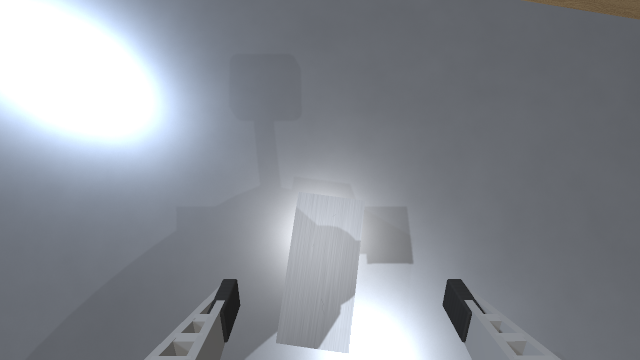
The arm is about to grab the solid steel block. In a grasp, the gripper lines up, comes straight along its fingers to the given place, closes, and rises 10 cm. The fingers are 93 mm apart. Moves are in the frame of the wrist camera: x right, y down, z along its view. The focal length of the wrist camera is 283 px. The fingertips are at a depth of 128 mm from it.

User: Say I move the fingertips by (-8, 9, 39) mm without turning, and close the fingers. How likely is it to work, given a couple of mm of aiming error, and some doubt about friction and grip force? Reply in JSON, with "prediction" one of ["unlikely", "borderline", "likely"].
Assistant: {"prediction": "borderline"}

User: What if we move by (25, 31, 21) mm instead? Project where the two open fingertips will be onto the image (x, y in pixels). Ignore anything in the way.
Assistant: (297, 334) and (473, 333)

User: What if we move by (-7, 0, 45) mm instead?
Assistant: (248, 262) and (400, 262)
